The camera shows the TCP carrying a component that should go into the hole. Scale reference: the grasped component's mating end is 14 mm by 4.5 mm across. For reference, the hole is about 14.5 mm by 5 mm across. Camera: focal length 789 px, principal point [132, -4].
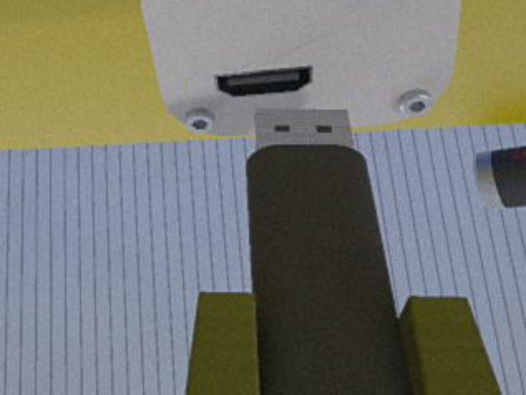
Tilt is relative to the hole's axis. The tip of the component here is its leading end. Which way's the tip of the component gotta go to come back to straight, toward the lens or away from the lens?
Toward

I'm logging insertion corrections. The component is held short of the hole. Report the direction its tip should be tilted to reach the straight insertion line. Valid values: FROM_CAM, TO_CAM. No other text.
TO_CAM

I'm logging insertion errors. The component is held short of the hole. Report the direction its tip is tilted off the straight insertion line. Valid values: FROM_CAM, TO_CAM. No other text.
FROM_CAM

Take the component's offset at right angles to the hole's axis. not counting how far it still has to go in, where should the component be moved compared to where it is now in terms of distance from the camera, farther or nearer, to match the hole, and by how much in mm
nearer, 2.9 mm

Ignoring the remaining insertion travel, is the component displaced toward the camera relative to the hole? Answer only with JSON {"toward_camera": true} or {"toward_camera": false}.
{"toward_camera": false}

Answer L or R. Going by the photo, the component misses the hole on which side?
R

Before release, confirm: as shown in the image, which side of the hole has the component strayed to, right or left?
Right

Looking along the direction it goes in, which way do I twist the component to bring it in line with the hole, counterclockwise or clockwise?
Twist it 6° counterclockwise.

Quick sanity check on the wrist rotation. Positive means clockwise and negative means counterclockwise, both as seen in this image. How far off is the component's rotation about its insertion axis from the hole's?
6°

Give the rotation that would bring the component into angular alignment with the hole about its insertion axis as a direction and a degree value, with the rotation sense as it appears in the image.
anticlockwise 6 deg
